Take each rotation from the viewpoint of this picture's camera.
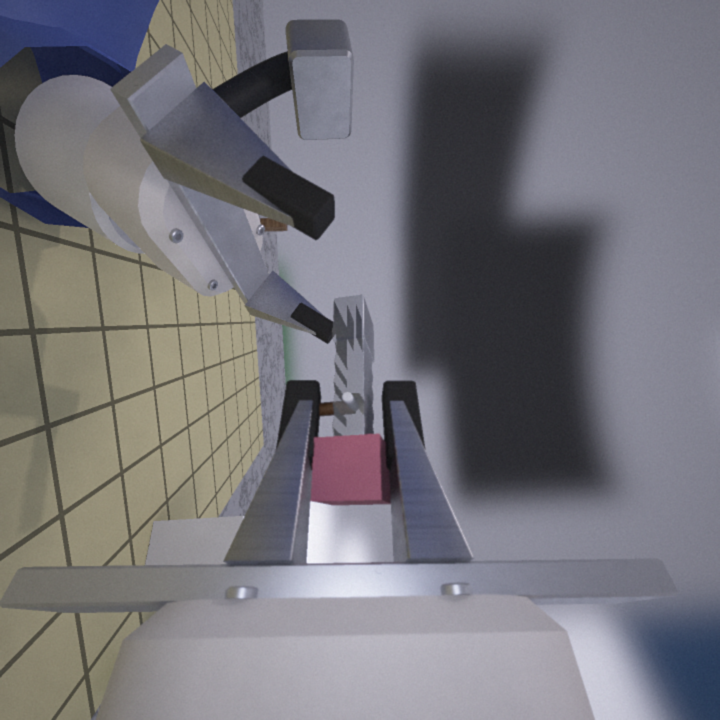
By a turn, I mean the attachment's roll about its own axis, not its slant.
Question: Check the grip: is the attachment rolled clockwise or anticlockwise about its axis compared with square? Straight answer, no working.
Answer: anticlockwise
